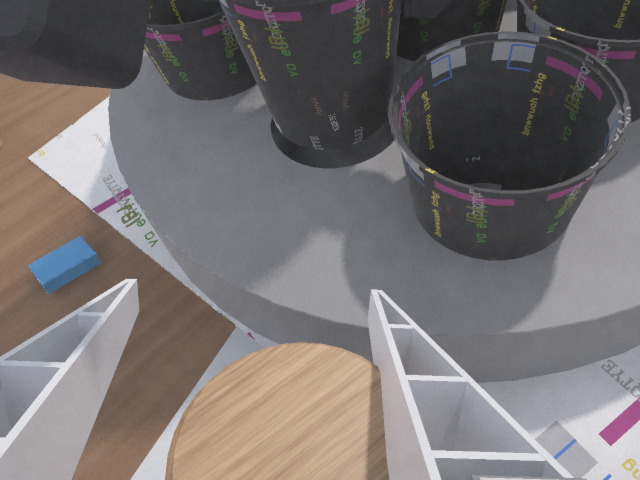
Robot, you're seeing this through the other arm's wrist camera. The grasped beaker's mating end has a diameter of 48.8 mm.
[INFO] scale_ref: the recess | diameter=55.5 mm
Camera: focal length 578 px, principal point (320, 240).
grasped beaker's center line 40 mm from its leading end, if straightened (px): (317, 21)
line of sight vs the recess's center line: 47.0°
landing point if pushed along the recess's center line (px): (332, 110)
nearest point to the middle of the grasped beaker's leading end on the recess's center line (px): (335, 112)
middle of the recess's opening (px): (336, 117)
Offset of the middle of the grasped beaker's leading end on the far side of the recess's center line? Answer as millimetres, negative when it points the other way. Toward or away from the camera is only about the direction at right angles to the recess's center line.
4
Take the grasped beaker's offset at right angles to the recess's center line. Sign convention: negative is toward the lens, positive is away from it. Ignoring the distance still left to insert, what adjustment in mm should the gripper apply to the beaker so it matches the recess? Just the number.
-4
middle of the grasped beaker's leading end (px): (331, 105)
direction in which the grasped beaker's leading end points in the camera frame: [0.14, 0.56, 0.81]
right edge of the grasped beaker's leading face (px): (390, 95)
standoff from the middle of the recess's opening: 3 mm
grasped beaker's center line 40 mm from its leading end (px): (317, 21)
